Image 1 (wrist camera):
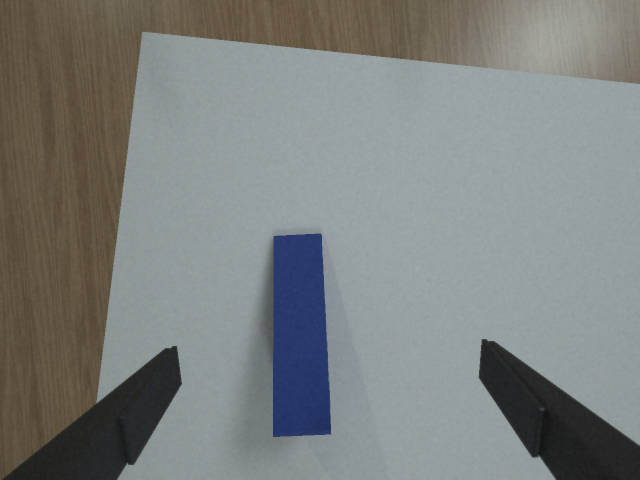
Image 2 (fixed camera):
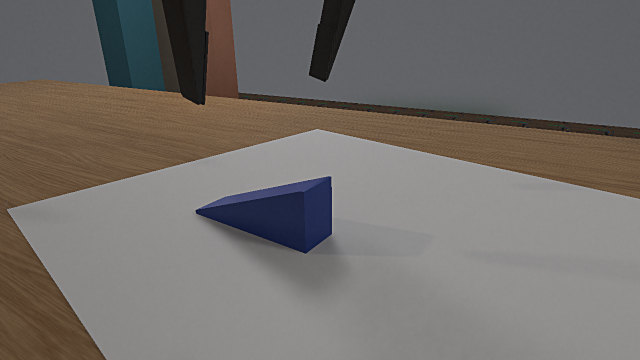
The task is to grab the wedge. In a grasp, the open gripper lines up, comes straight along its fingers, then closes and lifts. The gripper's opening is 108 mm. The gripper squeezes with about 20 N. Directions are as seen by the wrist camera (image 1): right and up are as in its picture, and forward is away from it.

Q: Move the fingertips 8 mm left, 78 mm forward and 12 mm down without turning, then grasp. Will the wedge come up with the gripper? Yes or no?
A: Yes

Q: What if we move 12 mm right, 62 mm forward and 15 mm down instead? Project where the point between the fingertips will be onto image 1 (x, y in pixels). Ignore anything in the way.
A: [348, 352]

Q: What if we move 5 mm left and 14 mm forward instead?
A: [315, 349]
